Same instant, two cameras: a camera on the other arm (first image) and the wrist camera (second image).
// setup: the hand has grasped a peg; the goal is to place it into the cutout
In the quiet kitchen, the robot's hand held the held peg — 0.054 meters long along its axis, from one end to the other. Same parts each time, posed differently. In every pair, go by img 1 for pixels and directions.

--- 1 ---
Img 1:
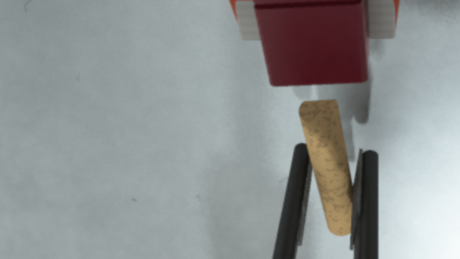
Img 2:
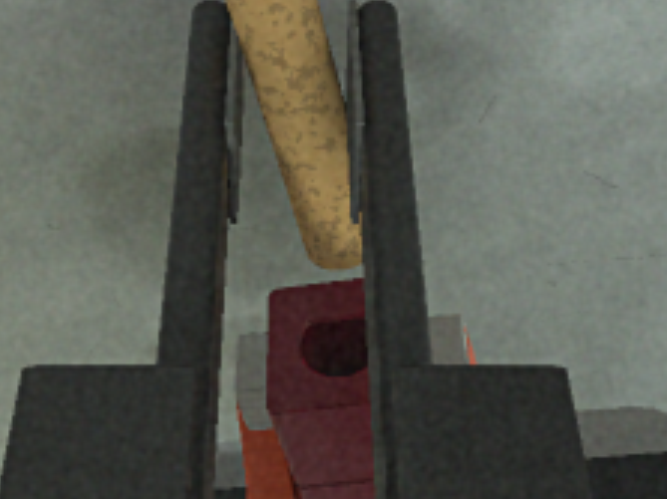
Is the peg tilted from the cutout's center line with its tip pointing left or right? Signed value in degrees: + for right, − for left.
-2.6

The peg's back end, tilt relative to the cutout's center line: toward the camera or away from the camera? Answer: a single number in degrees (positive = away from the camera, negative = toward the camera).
4.6

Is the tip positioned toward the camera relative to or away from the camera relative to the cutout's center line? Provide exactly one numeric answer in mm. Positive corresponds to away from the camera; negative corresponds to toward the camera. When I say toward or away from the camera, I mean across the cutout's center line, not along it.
3.6

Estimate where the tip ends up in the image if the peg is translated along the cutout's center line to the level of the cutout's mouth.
(309,51)

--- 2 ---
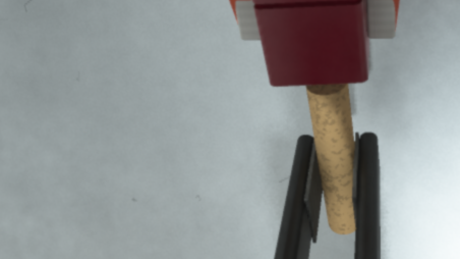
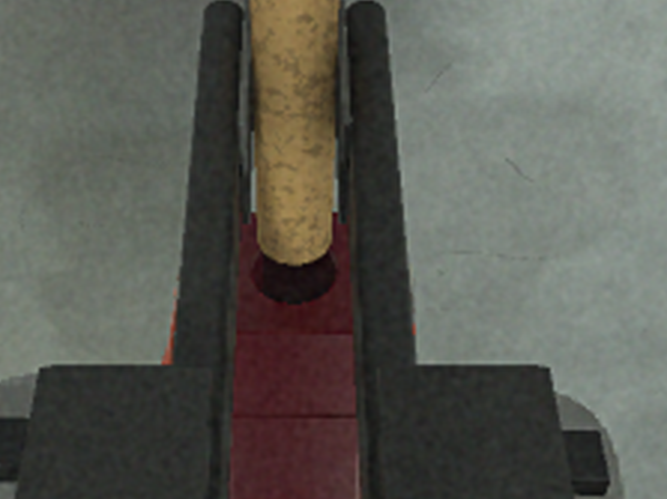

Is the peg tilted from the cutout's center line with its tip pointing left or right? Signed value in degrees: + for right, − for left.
0.0

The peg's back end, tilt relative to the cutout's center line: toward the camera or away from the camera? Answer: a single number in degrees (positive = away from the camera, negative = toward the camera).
0.0

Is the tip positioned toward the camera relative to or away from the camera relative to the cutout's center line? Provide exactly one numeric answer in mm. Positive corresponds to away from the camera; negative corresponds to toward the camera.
0.0

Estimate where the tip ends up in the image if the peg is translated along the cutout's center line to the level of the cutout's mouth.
(323,57)

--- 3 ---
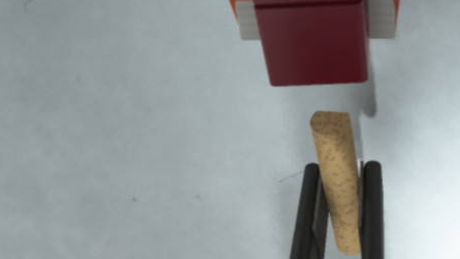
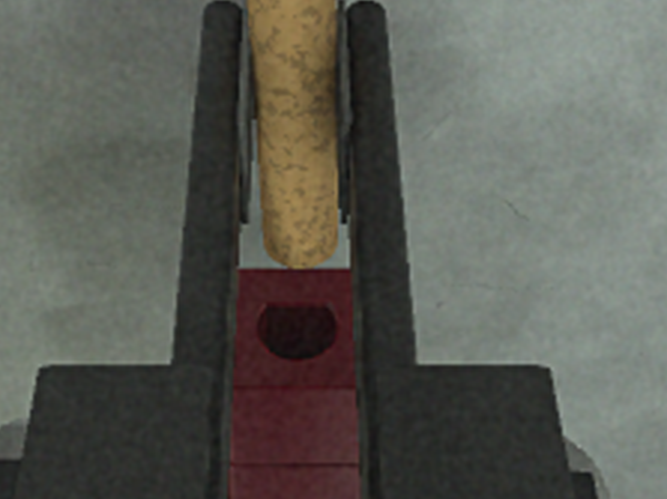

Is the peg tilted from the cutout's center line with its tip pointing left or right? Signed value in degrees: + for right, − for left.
-2.0

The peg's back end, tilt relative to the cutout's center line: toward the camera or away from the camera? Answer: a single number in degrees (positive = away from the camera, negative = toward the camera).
1.7

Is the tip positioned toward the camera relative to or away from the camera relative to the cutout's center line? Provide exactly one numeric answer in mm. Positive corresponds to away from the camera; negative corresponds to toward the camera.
-0.1

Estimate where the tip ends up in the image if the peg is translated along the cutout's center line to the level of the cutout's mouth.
(321,57)

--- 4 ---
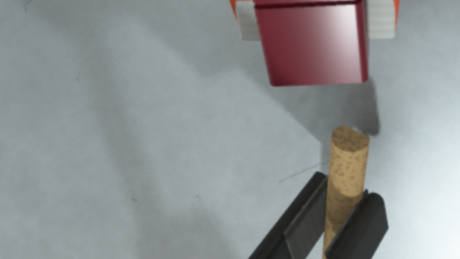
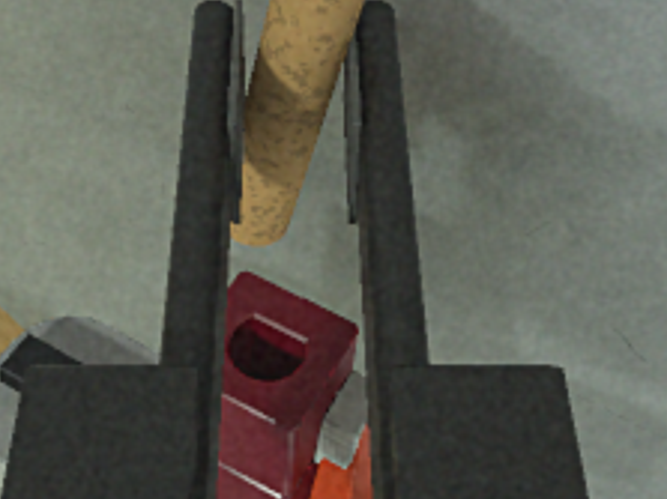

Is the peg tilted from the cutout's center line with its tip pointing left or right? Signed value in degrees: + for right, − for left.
9.1

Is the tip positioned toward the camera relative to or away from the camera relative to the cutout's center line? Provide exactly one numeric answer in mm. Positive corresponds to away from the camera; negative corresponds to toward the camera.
0.6

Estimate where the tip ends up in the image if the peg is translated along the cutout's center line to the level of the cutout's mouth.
(341,53)
